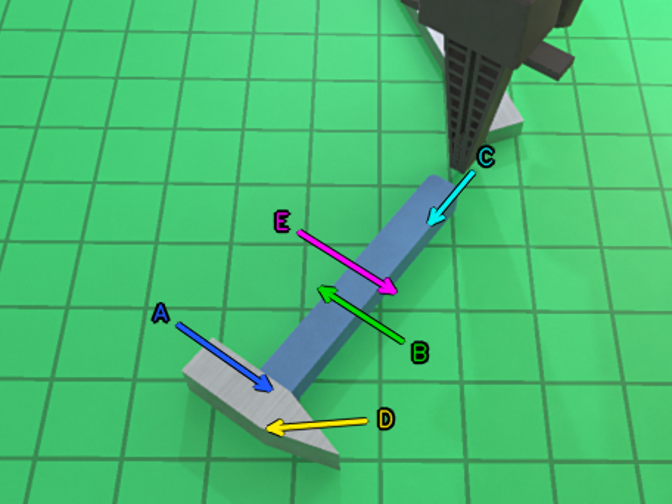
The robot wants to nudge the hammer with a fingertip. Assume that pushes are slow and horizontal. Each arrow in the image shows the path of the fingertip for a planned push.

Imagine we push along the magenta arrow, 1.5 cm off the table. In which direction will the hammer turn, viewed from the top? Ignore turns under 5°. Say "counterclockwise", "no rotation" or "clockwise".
clockwise
